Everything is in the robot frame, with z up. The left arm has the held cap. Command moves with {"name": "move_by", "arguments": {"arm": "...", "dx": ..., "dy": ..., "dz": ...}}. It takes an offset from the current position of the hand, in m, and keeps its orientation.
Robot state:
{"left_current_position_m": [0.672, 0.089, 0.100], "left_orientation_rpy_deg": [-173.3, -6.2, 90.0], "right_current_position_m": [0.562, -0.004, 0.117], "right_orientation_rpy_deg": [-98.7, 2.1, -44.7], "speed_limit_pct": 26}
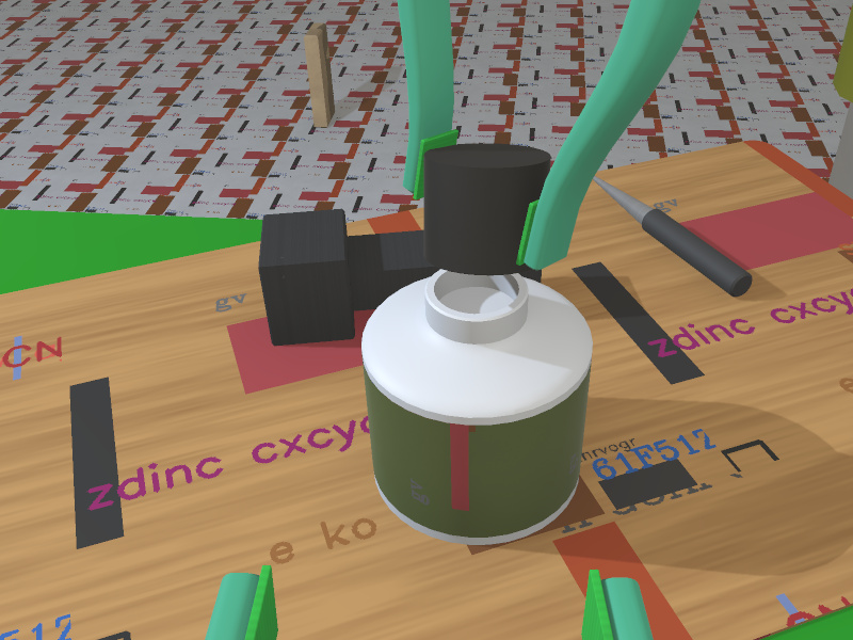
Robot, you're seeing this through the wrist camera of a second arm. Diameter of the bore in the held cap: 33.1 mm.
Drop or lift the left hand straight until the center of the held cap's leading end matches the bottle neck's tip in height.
{"name": "move_by", "arguments": {"arm": "left", "dx": 0.000, "dy": 0.000, "dz": -0.013}}
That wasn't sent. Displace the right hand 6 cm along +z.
{"name": "move_by", "arguments": {"arm": "right", "dx": 0.000, "dy": 0.000, "dz": 0.060}}
